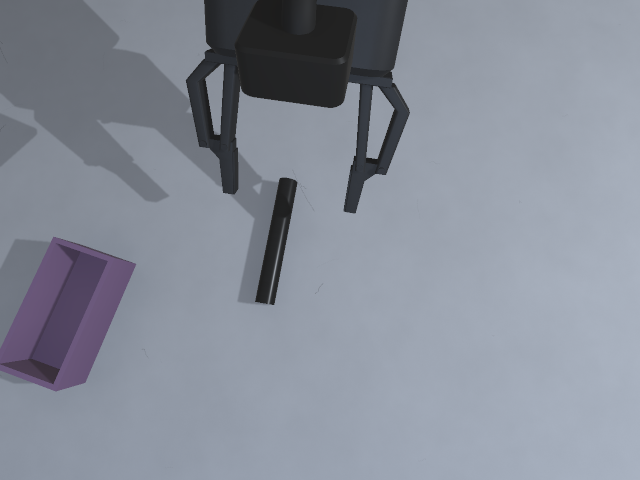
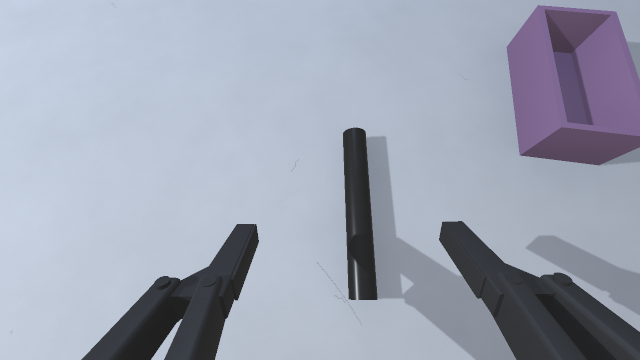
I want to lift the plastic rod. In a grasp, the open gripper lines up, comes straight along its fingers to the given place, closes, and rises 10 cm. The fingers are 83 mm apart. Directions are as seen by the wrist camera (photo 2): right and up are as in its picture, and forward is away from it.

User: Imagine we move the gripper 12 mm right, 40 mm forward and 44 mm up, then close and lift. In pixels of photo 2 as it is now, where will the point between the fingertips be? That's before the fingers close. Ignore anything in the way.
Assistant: (361, 146)

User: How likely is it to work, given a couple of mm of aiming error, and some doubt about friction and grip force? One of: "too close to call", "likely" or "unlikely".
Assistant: unlikely
